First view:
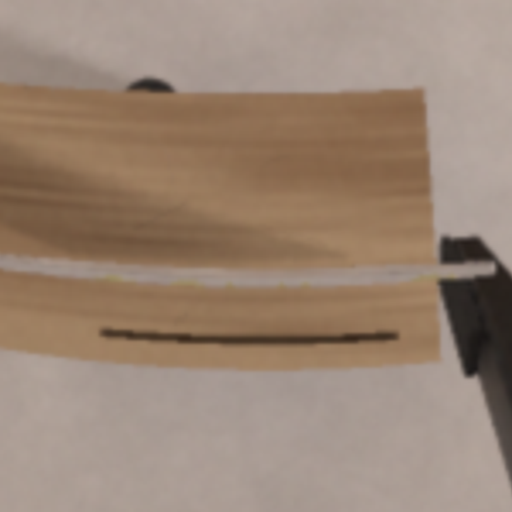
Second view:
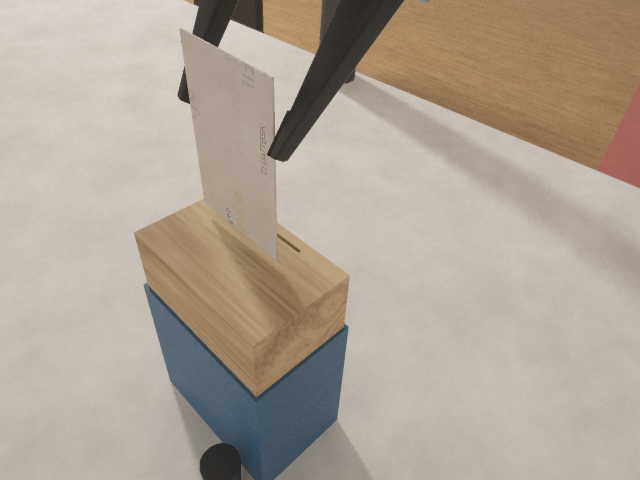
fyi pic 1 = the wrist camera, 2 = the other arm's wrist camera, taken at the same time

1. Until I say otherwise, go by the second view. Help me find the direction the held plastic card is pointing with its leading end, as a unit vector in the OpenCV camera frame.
[-0.05, 0.74, 0.67]

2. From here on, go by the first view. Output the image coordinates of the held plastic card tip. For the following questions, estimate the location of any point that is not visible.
(244, 271)

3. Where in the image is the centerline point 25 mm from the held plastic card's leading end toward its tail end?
(229, 272)

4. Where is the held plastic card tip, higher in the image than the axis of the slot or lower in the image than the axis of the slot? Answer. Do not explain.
Higher

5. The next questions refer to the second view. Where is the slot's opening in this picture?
(261, 223)

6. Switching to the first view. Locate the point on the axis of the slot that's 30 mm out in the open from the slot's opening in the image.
(233, 361)

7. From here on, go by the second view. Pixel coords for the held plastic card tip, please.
(239, 229)

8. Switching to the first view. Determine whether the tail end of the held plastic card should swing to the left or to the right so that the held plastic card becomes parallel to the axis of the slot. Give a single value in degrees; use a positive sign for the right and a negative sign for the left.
+1

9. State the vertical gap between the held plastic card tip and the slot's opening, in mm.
4.1 mm

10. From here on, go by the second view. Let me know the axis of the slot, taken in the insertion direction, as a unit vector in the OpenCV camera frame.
[-0.05, 0.76, 0.65]

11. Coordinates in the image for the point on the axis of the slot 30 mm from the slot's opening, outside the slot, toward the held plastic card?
(259, 172)

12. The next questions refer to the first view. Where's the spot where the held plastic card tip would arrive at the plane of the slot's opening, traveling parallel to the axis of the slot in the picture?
(246, 271)

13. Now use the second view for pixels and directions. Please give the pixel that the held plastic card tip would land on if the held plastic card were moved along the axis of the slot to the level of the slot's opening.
(239, 235)

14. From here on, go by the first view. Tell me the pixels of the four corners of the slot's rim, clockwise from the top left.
(101, 328), (395, 331), (396, 340), (101, 337)

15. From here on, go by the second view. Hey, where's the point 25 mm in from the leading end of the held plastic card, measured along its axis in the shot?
(235, 187)

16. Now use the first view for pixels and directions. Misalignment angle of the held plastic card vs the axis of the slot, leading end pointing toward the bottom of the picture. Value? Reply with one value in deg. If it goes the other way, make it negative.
+1

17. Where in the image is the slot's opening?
(247, 340)
